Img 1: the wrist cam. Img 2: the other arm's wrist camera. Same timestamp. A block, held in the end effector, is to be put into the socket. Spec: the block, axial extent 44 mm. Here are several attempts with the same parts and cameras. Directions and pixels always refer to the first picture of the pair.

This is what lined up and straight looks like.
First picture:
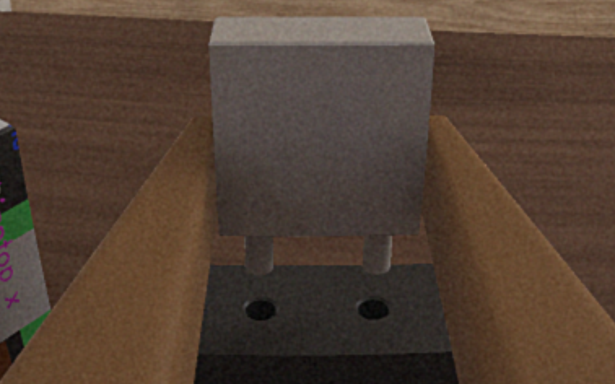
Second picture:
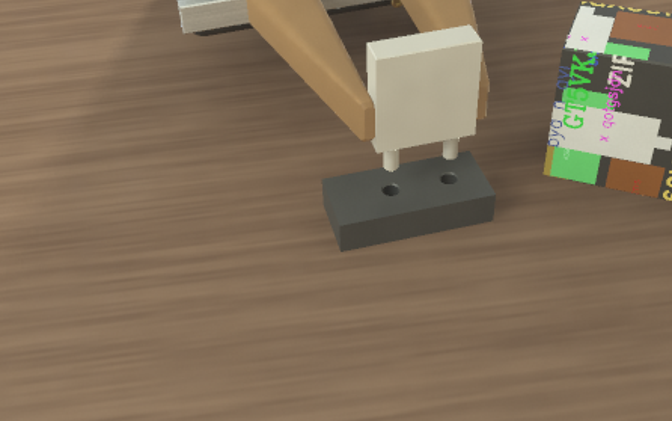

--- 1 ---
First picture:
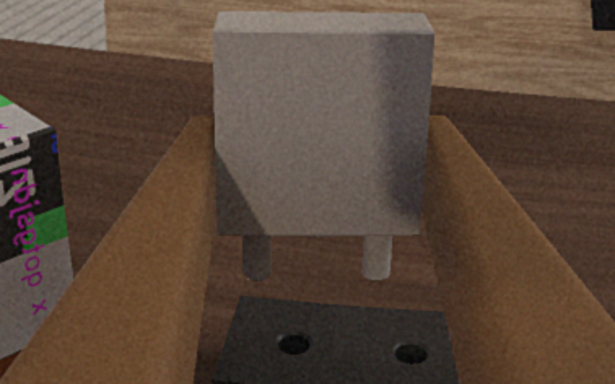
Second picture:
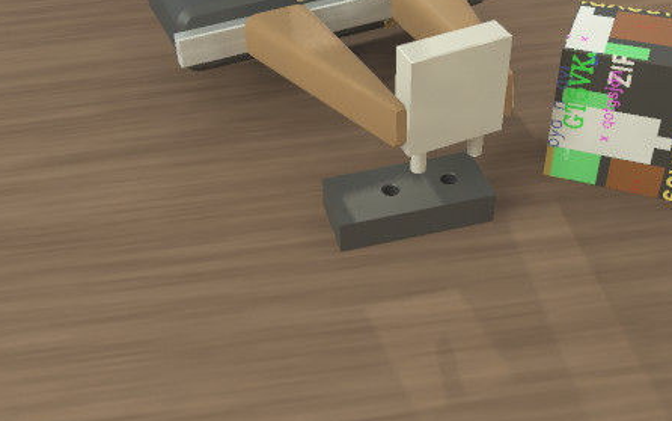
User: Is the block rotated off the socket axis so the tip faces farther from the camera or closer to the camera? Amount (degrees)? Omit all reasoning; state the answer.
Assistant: 1.0 degrees closer
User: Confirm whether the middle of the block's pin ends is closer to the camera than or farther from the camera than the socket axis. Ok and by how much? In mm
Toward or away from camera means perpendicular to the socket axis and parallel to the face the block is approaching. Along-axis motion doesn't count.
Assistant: 5 mm farther
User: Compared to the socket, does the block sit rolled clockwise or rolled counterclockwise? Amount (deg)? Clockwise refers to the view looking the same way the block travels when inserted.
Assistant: 8.5 degrees counterclockwise
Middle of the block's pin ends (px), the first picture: x=316, y=275
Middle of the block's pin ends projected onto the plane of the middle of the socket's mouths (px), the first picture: x=314, y=327

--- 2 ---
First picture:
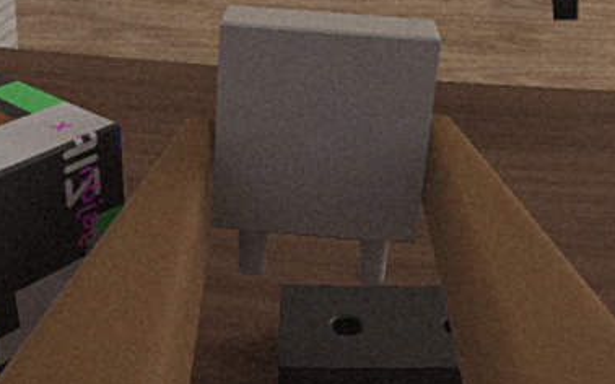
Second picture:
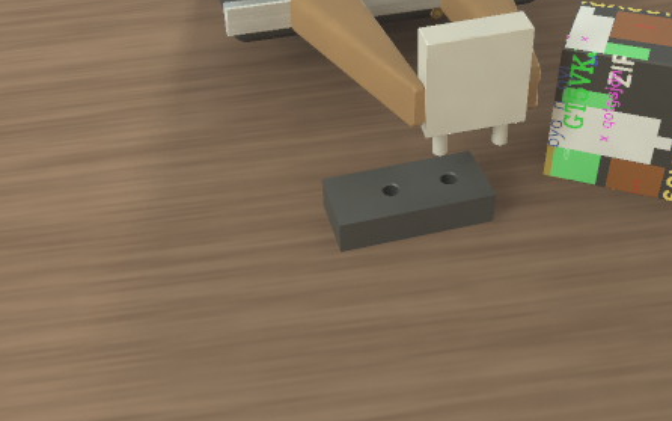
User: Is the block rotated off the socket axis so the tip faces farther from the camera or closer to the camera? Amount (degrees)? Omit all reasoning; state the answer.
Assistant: 0.9 degrees closer
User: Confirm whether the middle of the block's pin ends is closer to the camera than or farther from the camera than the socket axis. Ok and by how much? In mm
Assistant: 2 mm closer
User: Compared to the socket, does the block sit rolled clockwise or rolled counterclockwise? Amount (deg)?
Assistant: 3.4 degrees clockwise
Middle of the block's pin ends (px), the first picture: x=310, y=275
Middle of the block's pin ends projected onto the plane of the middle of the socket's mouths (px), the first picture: x=307, y=325

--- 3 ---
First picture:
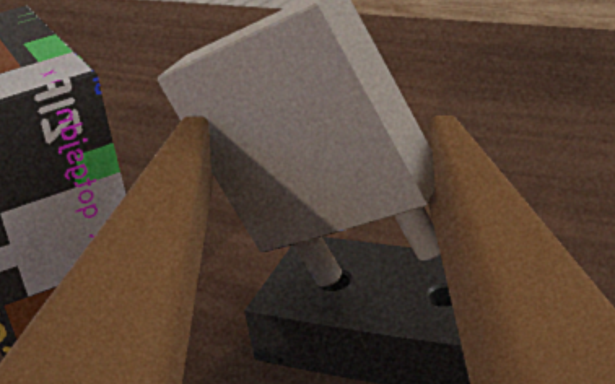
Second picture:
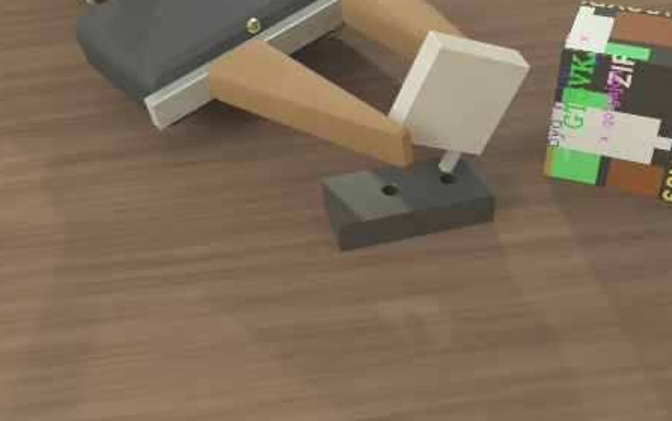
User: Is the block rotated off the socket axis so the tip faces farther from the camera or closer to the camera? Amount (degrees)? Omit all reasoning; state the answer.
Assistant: 10.0 degrees closer
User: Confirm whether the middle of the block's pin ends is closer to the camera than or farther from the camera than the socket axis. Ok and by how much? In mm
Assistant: 2 mm closer
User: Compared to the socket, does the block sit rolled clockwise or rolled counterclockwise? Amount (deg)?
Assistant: 0.8 degrees counterclockwise
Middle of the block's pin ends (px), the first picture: x=380, y=267
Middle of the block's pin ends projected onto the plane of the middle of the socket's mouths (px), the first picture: x=382, y=295

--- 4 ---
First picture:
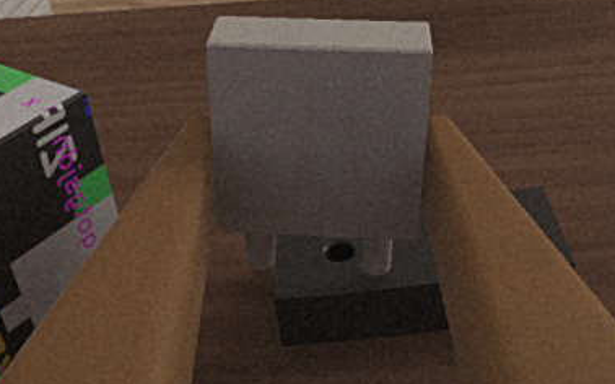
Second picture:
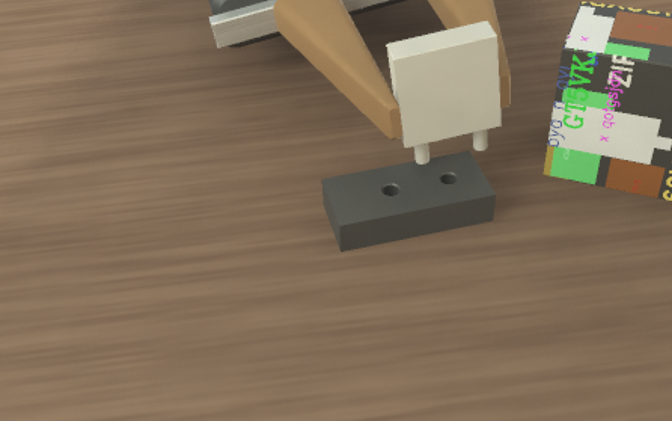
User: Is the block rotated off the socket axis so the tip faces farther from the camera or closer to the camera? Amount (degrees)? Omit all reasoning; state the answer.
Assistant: 2.0 degrees farther
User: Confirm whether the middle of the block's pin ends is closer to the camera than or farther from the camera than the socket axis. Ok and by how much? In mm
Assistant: 8 mm closer
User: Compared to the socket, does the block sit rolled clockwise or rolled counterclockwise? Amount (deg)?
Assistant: 4.8 degrees clockwise
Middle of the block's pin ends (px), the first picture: x=318, y=266
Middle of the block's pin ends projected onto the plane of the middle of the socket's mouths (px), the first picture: x=319, y=280

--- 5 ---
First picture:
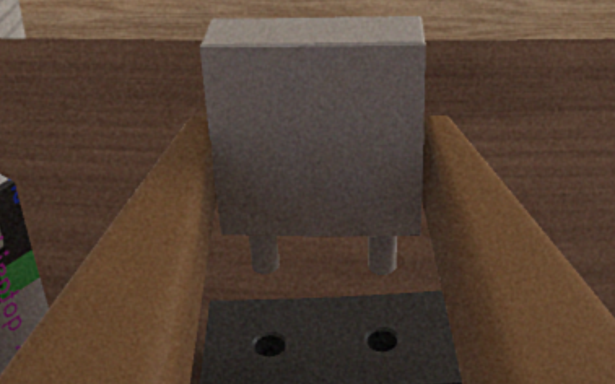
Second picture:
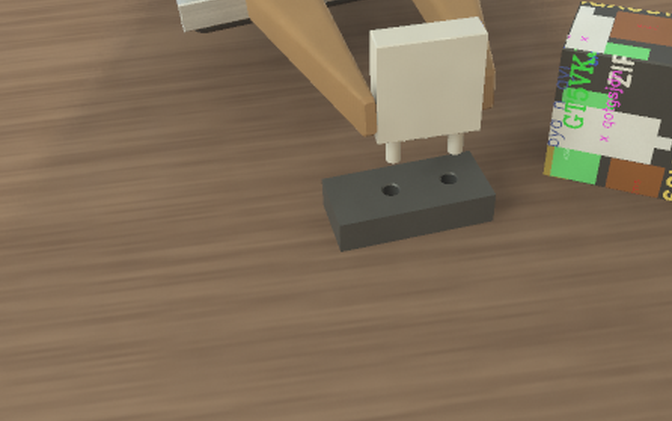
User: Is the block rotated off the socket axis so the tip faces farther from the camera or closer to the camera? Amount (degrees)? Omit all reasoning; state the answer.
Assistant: 0.0 degrees
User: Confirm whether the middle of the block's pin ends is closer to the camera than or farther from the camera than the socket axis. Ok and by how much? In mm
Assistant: 3 mm farther
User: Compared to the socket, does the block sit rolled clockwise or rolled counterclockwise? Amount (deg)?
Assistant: 4.4 degrees clockwise
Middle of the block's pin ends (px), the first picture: x=323, y=268
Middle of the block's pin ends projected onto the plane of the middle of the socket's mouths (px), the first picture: x=326, y=328
